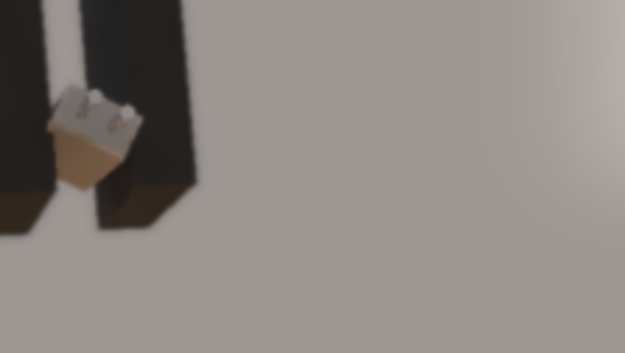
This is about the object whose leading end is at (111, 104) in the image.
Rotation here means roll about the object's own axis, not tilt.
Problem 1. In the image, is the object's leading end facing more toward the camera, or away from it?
toward
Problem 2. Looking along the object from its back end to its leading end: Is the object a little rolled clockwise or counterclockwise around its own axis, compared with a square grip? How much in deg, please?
counterclockwise, 29°
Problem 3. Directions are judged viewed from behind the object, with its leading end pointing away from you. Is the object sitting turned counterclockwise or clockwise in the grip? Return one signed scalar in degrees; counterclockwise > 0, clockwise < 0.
29
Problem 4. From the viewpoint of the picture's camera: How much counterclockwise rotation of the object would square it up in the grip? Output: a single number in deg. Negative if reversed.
29
